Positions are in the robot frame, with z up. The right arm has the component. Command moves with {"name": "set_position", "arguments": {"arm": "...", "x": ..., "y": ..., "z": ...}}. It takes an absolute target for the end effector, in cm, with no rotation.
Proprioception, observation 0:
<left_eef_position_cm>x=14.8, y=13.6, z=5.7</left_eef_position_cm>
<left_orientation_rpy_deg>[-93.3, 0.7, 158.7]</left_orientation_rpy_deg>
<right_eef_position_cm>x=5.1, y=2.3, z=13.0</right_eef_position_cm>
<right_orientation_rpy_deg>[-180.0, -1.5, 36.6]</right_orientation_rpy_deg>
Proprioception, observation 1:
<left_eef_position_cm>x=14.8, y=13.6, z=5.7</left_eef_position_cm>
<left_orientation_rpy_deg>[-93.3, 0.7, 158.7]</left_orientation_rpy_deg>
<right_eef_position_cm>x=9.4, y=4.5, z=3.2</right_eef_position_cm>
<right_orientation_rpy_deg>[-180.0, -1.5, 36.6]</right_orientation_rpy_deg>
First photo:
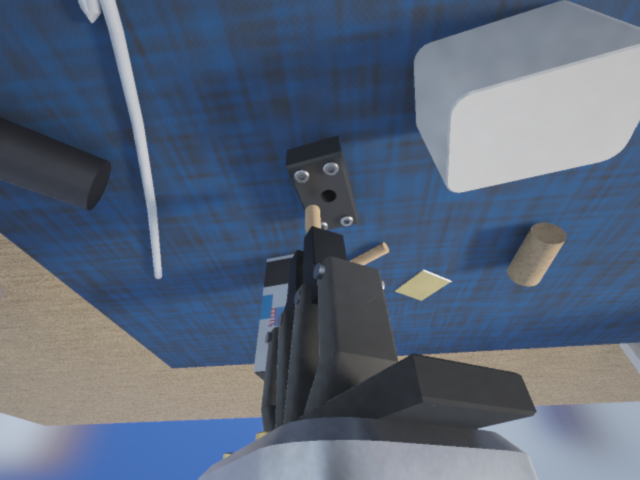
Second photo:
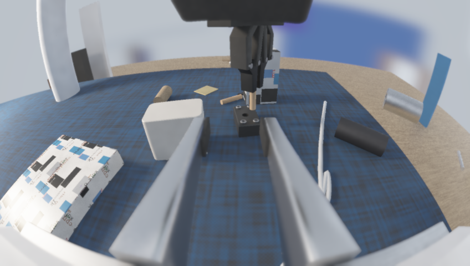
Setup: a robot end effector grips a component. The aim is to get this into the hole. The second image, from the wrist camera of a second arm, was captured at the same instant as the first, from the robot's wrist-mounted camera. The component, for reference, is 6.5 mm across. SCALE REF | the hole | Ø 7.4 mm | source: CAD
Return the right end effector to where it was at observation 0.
{"name": "set_position", "arguments": {"arm": "right", "x": 5.1, "y": 2.3, "z": 13.0}}
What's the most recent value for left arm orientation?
[-93.3, 0.7, 158.7]
